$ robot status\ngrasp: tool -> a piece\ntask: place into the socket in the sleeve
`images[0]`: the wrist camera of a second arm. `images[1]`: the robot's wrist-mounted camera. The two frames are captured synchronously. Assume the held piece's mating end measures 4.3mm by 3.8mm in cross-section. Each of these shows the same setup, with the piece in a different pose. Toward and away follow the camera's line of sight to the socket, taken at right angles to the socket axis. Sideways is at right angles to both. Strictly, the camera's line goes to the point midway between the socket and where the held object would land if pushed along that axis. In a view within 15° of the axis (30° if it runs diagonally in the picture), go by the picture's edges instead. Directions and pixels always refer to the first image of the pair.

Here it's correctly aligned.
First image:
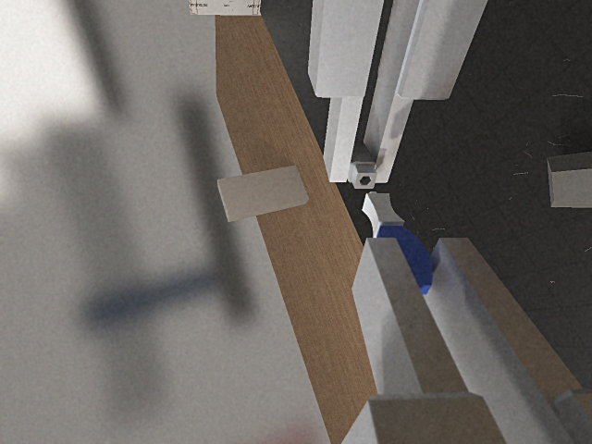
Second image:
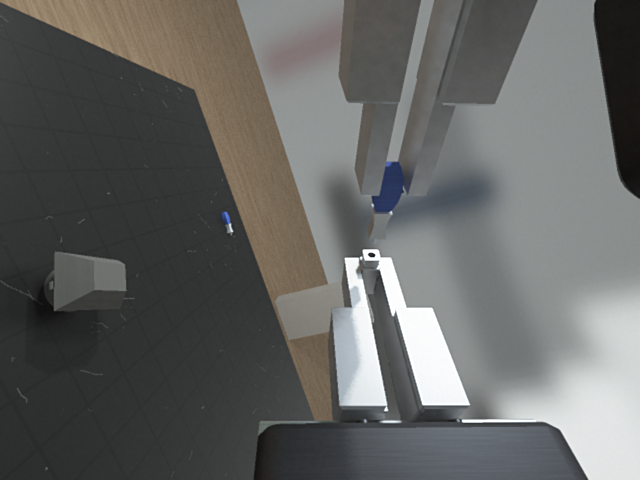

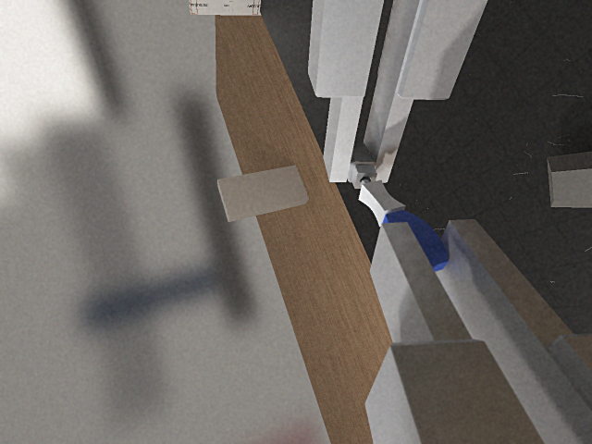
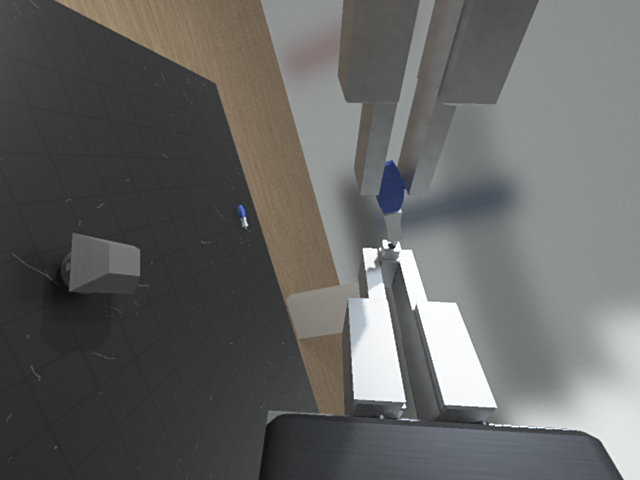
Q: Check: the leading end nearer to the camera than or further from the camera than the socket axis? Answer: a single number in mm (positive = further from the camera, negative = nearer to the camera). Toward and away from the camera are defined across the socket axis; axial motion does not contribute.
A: -1.0
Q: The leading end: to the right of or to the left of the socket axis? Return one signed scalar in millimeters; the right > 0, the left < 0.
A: -1.1

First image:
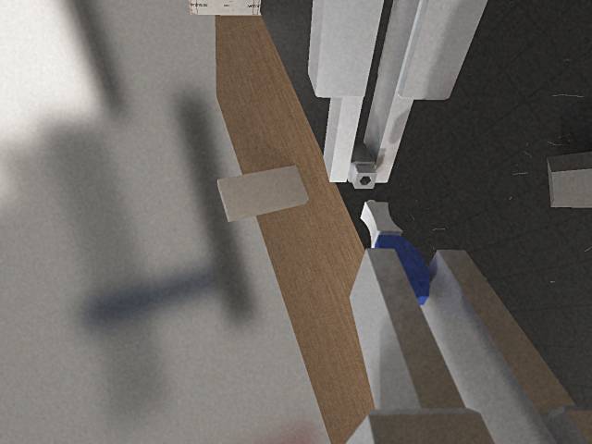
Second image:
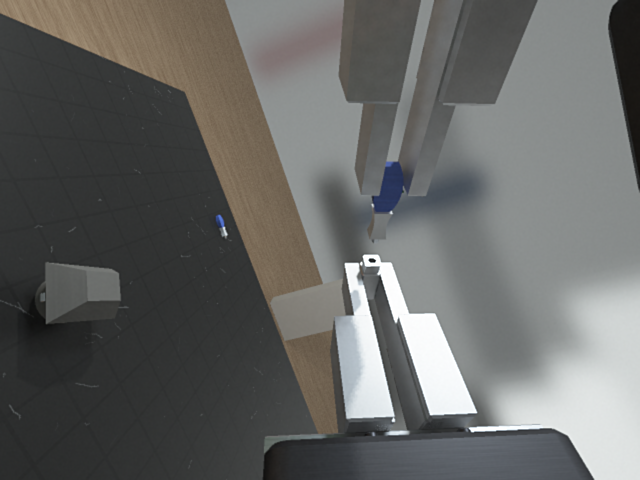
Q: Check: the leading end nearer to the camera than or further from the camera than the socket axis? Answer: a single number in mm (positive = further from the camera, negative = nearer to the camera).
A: 2.6
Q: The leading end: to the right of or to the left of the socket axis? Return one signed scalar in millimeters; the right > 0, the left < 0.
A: -1.9
